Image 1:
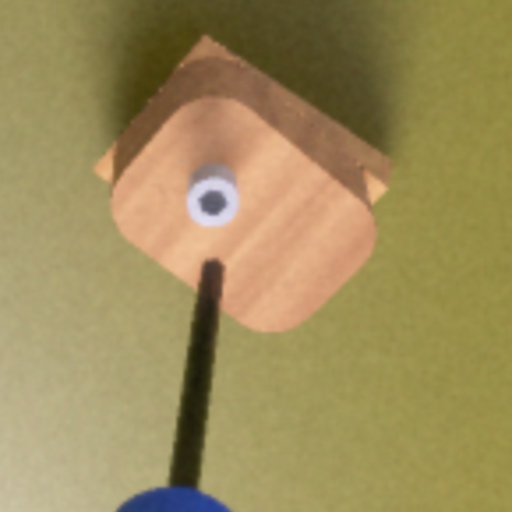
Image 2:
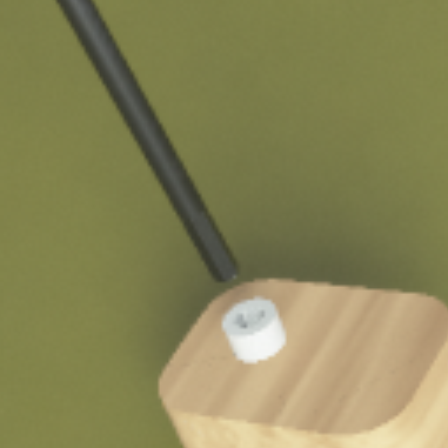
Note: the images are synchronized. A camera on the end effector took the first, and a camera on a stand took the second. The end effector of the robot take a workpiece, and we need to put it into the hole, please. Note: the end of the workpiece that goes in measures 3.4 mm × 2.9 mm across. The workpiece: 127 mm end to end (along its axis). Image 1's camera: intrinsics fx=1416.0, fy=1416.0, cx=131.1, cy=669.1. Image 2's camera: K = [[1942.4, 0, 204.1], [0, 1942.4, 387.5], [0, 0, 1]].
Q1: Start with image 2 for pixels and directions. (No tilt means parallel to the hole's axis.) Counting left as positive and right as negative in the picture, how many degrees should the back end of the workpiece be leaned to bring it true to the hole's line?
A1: -6°
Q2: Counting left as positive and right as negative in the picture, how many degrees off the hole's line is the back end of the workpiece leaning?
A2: 6°
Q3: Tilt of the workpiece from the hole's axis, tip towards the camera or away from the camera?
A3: towards
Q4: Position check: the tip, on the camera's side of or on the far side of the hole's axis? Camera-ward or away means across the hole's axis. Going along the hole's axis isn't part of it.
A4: camera's side
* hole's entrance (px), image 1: [213, 202]
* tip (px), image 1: [212, 268]
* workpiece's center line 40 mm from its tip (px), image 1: [187, 452]
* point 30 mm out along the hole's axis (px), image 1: [220, 329]
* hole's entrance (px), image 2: [249, 317]
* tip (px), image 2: [227, 274]
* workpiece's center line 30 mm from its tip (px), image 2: [114, 71]
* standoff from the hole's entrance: 10.0 mm
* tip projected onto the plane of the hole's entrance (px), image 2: [253, 336]
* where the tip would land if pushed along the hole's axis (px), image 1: [210, 229]
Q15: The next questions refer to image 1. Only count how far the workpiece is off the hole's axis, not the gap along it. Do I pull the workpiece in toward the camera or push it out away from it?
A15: Pull it in toward the camera, 3.8 mm.
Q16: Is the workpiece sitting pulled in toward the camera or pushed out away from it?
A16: Pushed out away from the camera, 3.8 mm.
